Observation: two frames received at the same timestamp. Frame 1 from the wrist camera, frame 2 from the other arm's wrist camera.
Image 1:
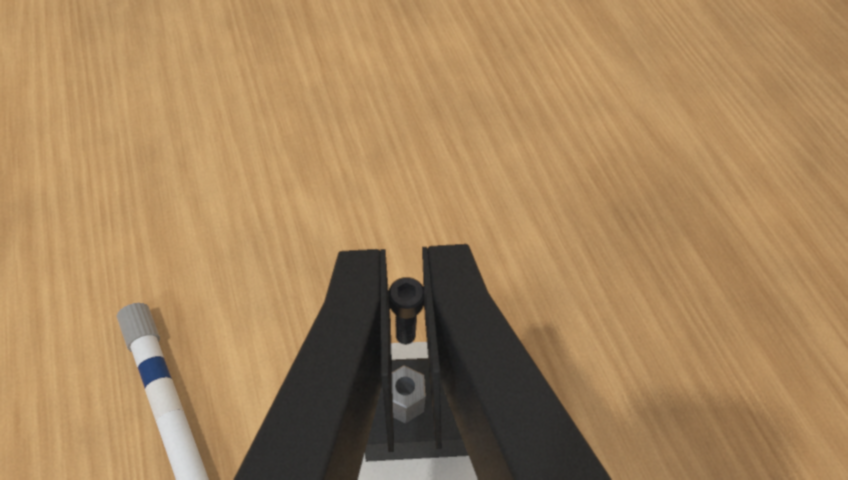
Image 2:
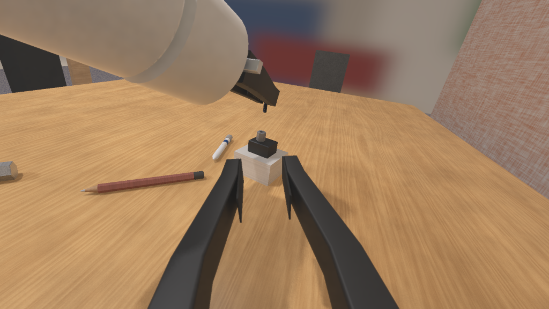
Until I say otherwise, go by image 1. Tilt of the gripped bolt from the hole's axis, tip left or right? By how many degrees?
0°
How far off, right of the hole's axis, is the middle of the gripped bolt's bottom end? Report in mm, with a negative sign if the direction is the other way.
-0.4
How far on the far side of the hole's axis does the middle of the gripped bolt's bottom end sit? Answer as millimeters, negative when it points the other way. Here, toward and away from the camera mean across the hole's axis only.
2.2
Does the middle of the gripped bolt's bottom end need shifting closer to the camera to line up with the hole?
Yes
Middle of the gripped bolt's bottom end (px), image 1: (405, 335)
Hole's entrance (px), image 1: (405, 385)
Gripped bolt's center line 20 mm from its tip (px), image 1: (406, 295)
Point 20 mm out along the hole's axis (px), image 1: (406, 354)
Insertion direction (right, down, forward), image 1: [-0.04, 0.56, 0.83]
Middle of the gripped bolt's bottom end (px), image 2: (264, 112)
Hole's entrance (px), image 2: (261, 131)
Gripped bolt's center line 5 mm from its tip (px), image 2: (265, 108)
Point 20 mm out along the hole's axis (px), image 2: (263, 116)
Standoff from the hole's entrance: 25.6 mm
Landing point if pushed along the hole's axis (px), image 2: (262, 131)
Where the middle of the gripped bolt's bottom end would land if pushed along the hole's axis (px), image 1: (403, 378)
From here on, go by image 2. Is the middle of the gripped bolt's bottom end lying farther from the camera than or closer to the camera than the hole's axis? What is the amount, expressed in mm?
Farther, 2.1 mm
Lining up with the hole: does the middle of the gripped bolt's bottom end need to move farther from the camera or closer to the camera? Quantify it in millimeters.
Closer, 2.1 mm
